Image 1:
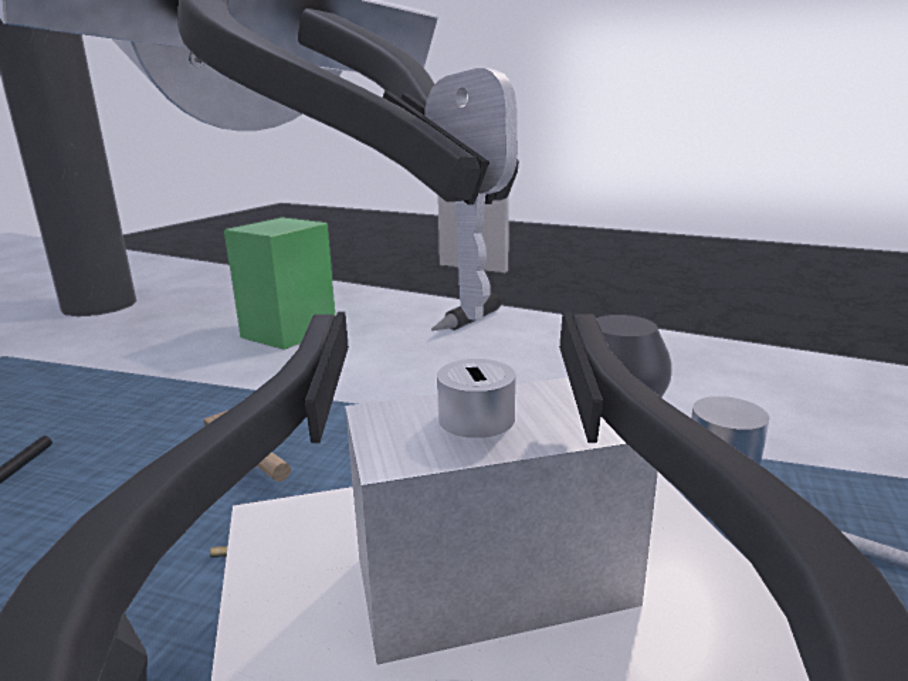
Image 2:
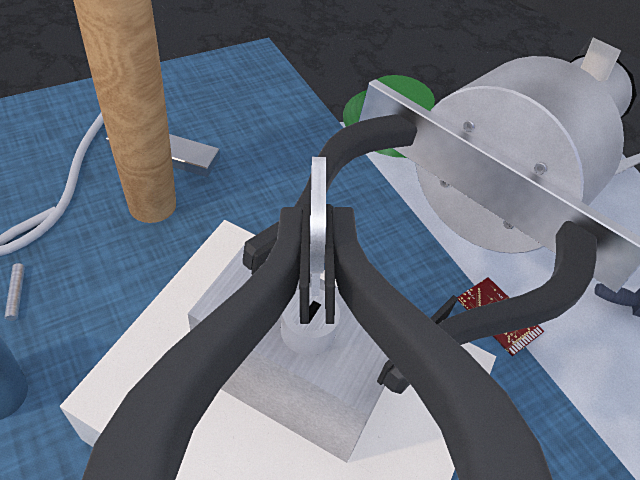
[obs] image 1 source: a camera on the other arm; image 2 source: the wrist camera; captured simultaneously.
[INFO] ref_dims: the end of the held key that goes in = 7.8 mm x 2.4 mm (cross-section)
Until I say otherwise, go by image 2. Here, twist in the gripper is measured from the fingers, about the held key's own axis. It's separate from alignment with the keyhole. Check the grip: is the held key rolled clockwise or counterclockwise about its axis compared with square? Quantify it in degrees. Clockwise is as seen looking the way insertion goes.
1 degree clockwise
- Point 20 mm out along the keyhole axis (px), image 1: (475, 294)
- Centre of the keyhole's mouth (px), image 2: (311, 311)
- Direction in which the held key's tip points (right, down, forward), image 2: [-0.02, 0.52, 0.85]
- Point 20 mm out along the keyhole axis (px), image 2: (317, 277)
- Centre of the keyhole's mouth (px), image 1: (476, 374)
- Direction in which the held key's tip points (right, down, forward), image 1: [0.05, 0.97, 0.22]
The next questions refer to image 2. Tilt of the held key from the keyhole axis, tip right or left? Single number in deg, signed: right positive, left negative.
3
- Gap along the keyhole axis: 14 mm
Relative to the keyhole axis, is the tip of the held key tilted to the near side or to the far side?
Far side
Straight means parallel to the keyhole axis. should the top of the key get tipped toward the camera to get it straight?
no
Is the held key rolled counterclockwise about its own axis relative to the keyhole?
Yes
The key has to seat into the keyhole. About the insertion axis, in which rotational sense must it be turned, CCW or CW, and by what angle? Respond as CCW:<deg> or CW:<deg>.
CW:28
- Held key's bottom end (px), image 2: (315, 288)
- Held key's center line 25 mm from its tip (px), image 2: (316, 248)
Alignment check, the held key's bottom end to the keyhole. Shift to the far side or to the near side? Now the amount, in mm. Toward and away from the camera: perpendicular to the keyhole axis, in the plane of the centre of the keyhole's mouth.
0 mm
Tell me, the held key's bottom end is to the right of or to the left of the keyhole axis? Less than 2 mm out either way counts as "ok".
ok
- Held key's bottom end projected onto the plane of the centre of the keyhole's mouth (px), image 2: (311, 311)
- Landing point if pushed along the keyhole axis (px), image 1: (476, 374)
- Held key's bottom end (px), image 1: (475, 318)
